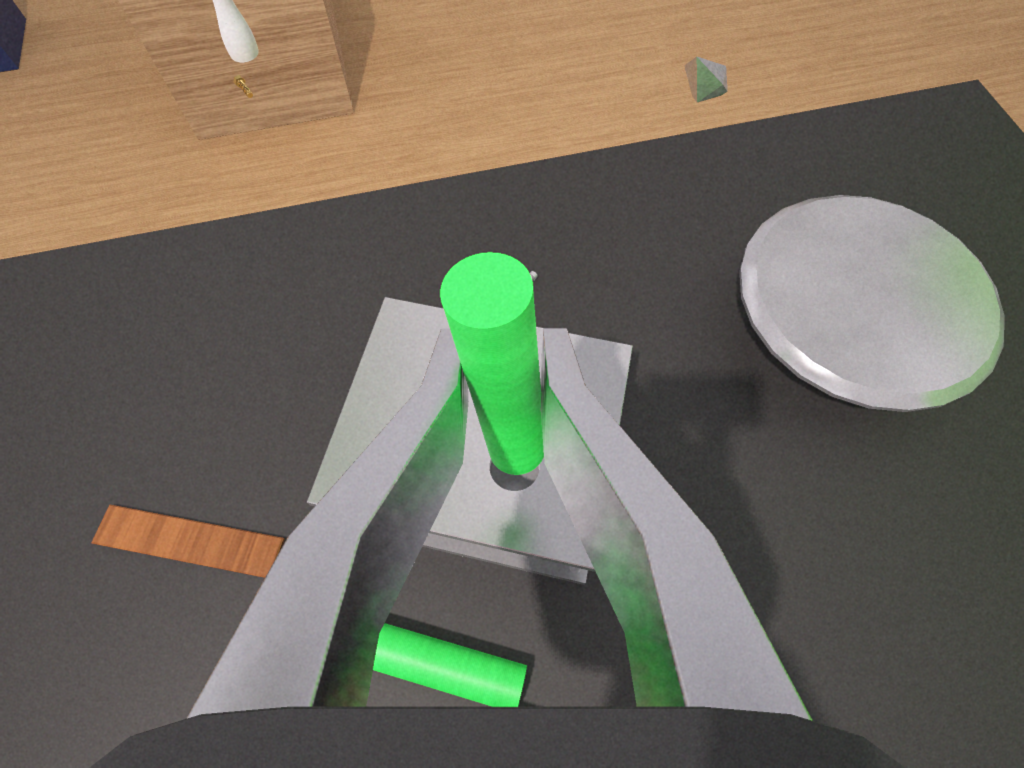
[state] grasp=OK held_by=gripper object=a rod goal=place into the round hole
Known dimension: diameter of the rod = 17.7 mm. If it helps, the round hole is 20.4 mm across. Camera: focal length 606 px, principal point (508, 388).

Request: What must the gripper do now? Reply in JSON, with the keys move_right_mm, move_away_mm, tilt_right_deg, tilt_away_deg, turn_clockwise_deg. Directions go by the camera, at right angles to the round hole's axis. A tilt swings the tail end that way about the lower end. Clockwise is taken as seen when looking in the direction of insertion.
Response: {"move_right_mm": -0.8, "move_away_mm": 13.2, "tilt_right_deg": 5, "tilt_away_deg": -1, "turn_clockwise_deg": 0}
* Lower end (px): (517, 447)
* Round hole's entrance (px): (514, 466)
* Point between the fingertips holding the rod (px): (504, 367)
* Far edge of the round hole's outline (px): (515, 443)
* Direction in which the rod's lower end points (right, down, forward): [0.08, 0.46, 0.89]
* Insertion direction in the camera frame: [0.00, 0.43, 0.90]
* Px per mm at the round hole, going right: 2.5
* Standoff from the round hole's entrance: 58.4 mm
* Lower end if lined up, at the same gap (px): (515, 408)
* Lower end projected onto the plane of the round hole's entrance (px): (515, 498)
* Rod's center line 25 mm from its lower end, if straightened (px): (518, 415)
